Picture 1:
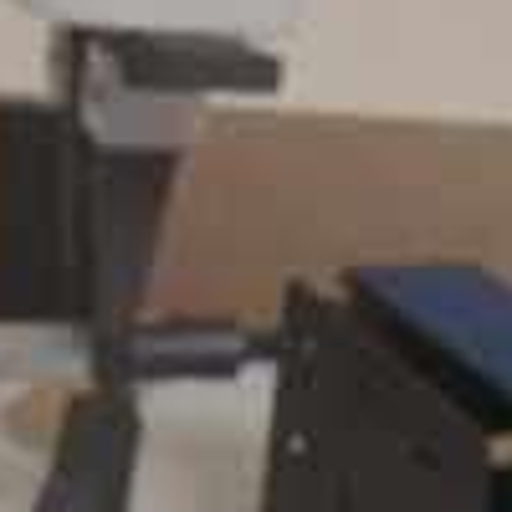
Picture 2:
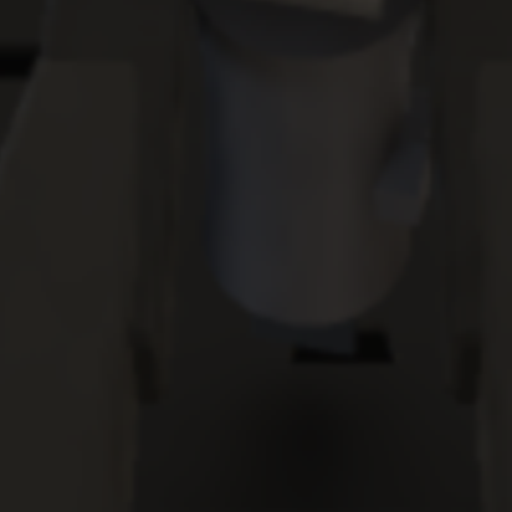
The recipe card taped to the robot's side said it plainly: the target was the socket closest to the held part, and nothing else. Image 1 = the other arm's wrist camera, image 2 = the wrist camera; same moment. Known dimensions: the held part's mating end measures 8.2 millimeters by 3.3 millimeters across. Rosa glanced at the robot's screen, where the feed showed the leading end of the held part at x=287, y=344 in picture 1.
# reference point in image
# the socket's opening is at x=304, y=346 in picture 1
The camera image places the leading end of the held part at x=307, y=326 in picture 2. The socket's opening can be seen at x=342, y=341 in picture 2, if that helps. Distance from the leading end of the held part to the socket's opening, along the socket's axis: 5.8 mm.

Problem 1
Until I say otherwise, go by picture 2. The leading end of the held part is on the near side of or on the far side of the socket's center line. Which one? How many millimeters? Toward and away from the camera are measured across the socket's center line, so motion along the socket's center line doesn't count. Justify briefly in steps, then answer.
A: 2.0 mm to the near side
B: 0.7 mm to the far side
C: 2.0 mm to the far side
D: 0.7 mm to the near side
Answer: Picture 2: tip at x=307, y=326, socket at x=342, y=341
Picture 1: tip at x=287, y=344, socket at x=304, y=346
Let g be the gap along the axis, d the offset away from picture 2's camera, and s the offset to the right in picture 2
s ≈ -2.8 mm
In picture 2 it looks 1.0 mm out along the axis: 0.48 g + 0.88 d + 0.01 s = 1.0
In picture 1 it looks 3.9 mm out along the axis: 0.91 g + 0.17 d + 0.37 s = 3.9
Solving: g = 5.8 mm, d = -2.0 mm
So: A
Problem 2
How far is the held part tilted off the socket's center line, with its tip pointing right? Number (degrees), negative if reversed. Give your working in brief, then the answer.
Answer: Tip at x=307, y=326
30 mm back along its center line: x=307, y=93
If it were straight, that would be at x=307, y=93
The difference has a component of 0.0 px right
At about 14.6 px/mm, that's 0.0 / 14.6 = 0.0 mm
Its rear end leans asin(0.0 / 30) = 0° that way
So: 0
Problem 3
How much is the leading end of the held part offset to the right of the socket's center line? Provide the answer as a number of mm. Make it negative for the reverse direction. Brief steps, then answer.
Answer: Tip at x=307, y=326, socket at x=342, y=341
Gap along the axis ≈ 5.8 mm
Pushed straight in, it lands at x=307, y=365
Its miss has a component of 35.1 px left
Scale that way ≈ 12.59 px/mm
Offset = 35.1 / 12.59 = 2.8 mm
So: -2.8
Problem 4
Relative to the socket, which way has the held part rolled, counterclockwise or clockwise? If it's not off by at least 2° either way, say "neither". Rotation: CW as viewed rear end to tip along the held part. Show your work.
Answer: Across its tip, its midline runs from x=256, y=316 to x=357, y=336
Matched to the socket, that would run from x=255, y=326 to x=358, y=326
So it's rolled about 11° clockwise
So: clockwise
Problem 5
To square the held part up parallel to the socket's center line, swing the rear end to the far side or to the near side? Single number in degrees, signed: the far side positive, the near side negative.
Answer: 0
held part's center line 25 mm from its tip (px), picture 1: x=184, y=349
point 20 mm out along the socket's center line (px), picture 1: x=224, y=350
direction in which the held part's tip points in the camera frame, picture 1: [0.88, 0.04, 0.47]
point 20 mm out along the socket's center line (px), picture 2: x=345, y=199
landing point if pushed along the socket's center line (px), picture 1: x=310, y=343
